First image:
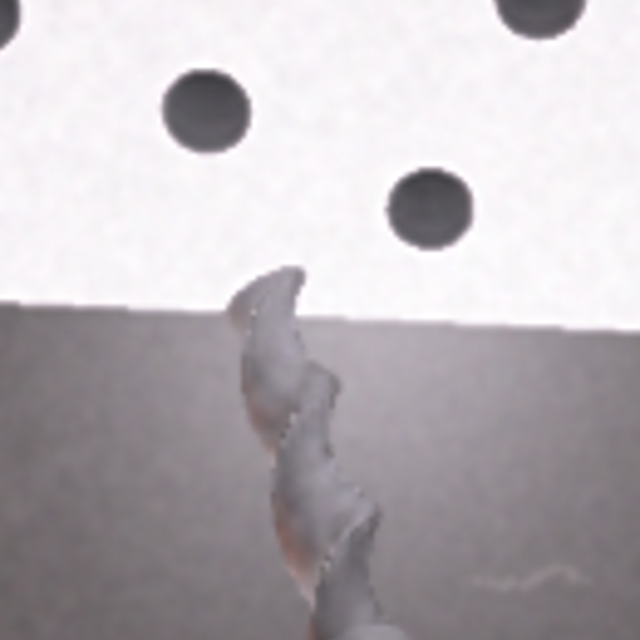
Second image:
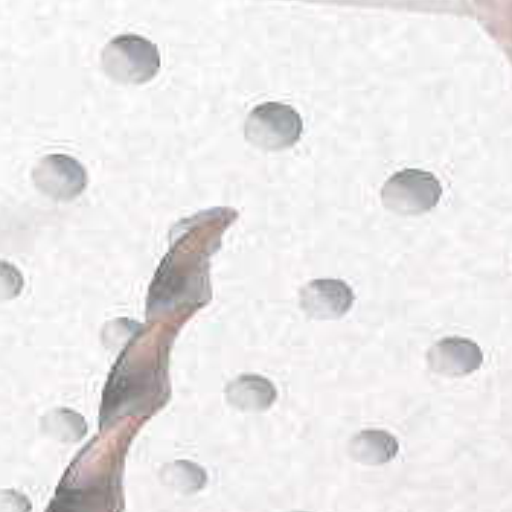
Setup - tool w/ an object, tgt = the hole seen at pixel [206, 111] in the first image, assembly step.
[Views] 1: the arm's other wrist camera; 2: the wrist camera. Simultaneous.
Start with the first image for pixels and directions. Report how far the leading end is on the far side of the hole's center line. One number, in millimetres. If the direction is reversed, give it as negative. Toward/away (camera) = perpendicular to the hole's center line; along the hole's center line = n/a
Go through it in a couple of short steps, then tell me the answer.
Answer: The first image: leading end at (265, 293), hole at (206, 111)
The second image: leading end at (211, 219), hole at (272, 127)
Let g be the gap along the axis, d the offset away from the first image's camera, and s the offset to the right in the first image
s ≈ 5.5 mm
In the first image it looks 9.5 mm out along the axis: 0.38 g + 0.92 d - 0.04 s = 9.5
In the second image it looks 8.3 mm out along the axis: 0.55 g - 0.81 d - 0.19 s = 8.3
Solving: g = 20.2 mm, d = 2.2 mm
Final answer: +2.2

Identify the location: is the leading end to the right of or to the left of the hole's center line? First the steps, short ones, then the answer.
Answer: Leading end at (265, 293), hole at (206, 111)
Gap along the axis ≈ 20.2 mm
Pushed straight in, it lands at (285, 158)
Its miss has a component of 85.3 px right
Scale that way ≈ 15.6 px/mm
Offset = 85.3 / 15.6 = 5.5 mm
Final answer: right

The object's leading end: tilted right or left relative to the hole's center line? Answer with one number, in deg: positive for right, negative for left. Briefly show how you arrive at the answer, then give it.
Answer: Leading end at (265, 293)
30 mm back along its center line: (339, 561)
If it were straight, that would be at (228, 554)
The difference has a component of 110.3 px right
At about 20.12 px/mm, that's 110.3 / 20.12 = 5.5 mm
Its rear end leans asin(5.5 / 30) = 11° that way, so its leading end points left
Final answer: -11

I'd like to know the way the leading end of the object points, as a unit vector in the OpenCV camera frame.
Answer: [-0.12, -0.55, 0.83]

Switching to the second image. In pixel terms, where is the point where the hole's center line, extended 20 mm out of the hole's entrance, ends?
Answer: (264, 250)

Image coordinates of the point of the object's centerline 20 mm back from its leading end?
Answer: (153, 354)

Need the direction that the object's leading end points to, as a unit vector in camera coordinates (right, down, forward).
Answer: [0.36, -0.66, 0.66]

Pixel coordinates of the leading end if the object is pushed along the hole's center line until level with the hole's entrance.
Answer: (224, 96)

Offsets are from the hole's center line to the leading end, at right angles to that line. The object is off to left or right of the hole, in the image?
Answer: Left

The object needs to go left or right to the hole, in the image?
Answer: Right
